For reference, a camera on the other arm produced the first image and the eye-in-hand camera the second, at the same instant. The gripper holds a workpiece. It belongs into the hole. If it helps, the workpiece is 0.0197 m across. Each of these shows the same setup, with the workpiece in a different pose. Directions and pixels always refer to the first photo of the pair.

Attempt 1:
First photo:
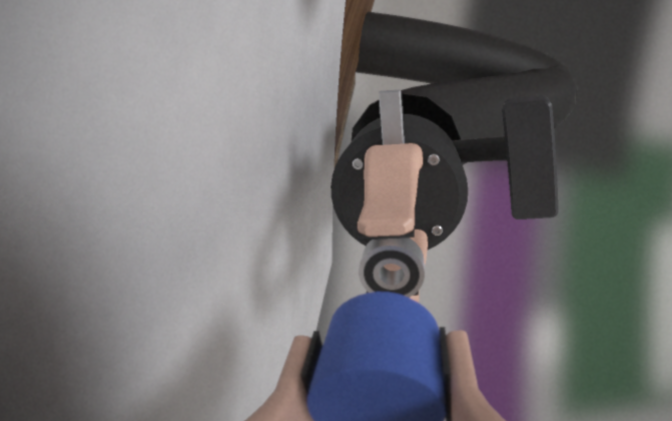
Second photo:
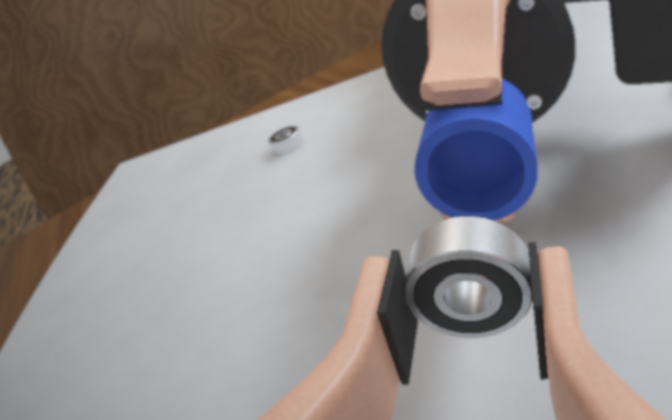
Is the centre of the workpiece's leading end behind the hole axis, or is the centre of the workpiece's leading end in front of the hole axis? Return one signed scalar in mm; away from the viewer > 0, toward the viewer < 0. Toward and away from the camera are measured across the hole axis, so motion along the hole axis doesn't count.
0.1
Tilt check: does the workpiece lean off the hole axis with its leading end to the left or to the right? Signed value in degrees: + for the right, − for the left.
0
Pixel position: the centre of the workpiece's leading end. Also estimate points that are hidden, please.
[391, 274]
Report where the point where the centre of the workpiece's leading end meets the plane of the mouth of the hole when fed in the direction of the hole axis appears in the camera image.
[384, 336]

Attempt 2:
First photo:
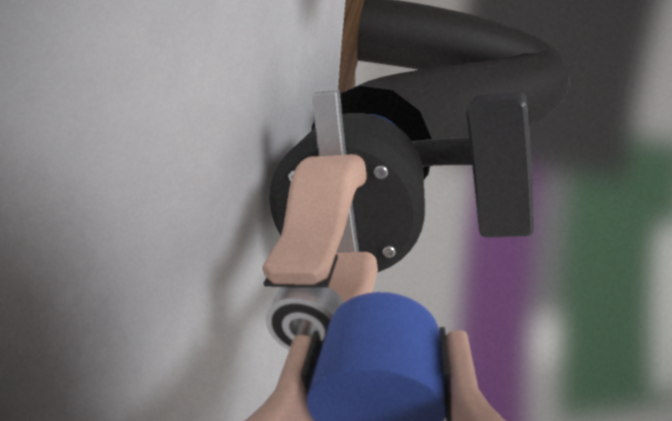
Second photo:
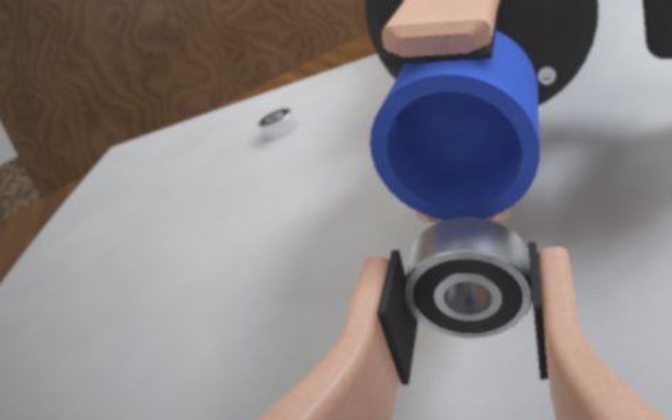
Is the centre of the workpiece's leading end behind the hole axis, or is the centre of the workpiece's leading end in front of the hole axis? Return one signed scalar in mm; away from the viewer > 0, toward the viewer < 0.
6.6
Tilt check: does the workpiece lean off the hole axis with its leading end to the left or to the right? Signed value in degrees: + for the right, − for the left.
1
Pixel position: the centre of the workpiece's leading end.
[303, 329]
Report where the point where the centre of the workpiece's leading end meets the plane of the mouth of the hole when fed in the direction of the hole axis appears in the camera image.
[301, 334]
